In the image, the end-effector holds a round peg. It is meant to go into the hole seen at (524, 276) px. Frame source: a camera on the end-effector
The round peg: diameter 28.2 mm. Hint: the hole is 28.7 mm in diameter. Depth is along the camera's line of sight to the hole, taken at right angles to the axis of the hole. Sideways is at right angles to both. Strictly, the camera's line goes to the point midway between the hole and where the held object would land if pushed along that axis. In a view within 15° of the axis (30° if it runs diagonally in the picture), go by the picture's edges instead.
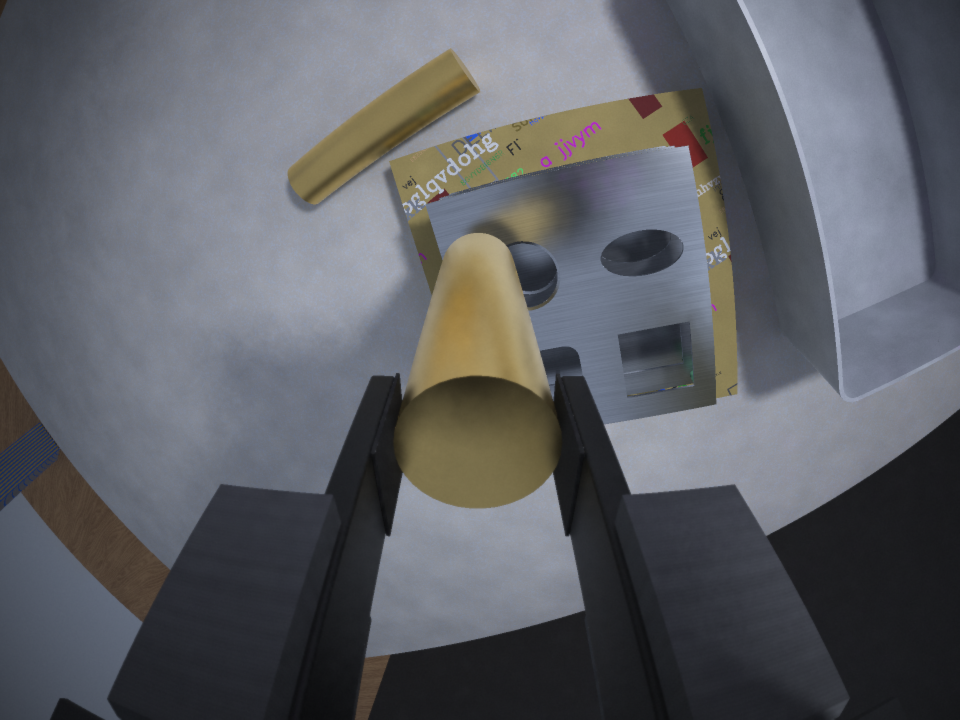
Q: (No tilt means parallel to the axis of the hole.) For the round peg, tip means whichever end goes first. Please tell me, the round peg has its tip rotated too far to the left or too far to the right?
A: Too far to the left.
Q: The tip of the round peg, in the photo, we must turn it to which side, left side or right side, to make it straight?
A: right
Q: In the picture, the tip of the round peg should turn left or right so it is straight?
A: right
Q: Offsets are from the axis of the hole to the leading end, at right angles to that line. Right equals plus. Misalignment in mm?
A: -18.4 mm
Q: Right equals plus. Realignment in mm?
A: 18.4 mm
